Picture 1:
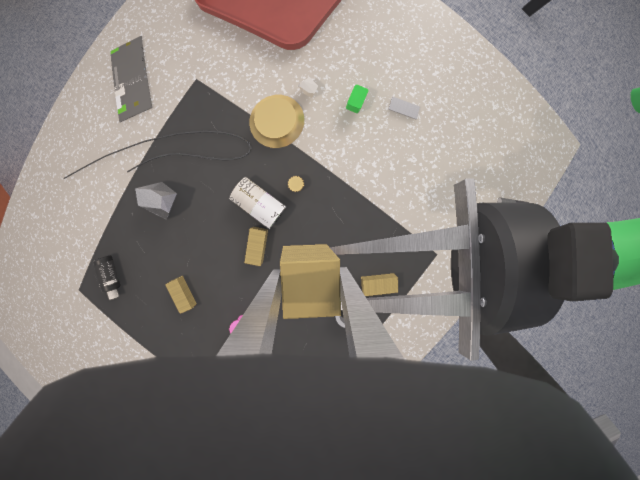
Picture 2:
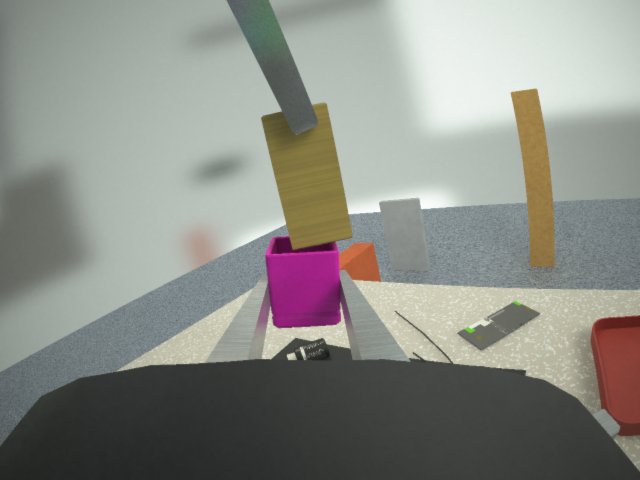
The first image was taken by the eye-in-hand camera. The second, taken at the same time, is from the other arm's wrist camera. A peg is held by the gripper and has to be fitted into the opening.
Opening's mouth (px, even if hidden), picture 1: (309, 280)
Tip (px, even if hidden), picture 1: (305, 266)
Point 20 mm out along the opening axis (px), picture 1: (307, 284)
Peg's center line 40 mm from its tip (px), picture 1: (310, 287)
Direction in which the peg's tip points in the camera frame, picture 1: [-0.08, -0.11, 0.99]
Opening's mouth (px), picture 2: (302, 243)
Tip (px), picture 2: (321, 235)
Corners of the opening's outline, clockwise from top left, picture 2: (275, 237), (329, 234), (333, 250), (270, 254)
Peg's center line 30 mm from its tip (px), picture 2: (303, 151)
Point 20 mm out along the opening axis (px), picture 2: (298, 186)
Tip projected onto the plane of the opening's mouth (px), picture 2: (321, 241)
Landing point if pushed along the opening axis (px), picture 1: (305, 266)
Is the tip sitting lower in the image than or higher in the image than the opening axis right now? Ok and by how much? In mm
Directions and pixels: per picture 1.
Higher, 7 mm
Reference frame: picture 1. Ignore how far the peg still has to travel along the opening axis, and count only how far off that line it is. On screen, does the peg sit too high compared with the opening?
Yes
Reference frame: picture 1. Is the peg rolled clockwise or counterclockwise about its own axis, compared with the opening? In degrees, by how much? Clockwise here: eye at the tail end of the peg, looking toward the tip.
0 degrees
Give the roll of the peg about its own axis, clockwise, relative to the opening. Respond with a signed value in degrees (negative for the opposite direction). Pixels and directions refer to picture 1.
0
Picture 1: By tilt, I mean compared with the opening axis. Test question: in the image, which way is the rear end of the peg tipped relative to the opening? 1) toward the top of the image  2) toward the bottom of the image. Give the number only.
2
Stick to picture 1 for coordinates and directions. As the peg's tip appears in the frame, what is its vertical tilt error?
Tip tilted up
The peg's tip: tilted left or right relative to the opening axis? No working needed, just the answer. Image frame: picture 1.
Left
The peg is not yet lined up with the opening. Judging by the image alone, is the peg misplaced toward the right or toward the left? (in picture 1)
Toward the left
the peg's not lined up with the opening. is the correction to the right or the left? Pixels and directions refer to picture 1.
to the right
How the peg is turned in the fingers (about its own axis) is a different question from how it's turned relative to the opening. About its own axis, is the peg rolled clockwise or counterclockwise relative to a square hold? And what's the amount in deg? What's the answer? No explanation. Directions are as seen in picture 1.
0 degrees
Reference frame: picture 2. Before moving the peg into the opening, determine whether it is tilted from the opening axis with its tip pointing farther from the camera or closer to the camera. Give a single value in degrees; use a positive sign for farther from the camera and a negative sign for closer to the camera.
4
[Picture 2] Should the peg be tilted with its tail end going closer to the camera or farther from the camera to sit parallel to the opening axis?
Farther
